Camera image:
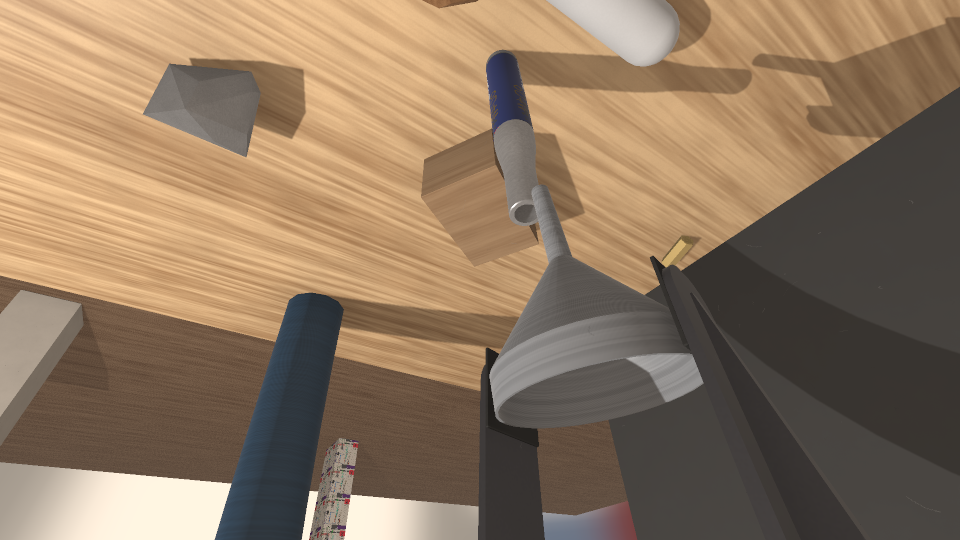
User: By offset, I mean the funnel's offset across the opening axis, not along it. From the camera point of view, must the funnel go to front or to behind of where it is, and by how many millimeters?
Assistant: To behind, 10.5 mm

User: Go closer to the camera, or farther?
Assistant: Farther.

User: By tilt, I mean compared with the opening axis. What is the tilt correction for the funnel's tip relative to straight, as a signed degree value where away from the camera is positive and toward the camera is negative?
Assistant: +7°

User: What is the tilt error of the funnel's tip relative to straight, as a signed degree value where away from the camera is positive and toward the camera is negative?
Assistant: -7°

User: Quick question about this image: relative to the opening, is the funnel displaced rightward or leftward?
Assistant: It's displaced rightward.

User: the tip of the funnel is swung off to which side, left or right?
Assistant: left

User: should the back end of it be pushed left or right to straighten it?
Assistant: left
